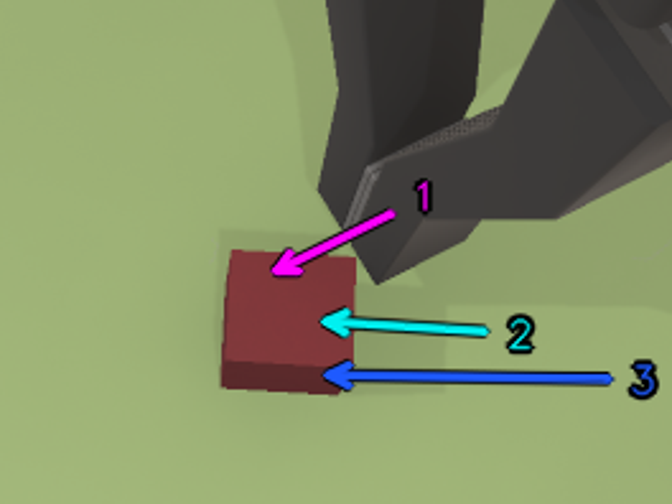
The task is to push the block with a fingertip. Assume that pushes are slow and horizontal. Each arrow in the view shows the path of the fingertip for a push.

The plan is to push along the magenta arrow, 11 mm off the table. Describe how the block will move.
It slides, and turns counterclockwise by about 25° (seen from above).
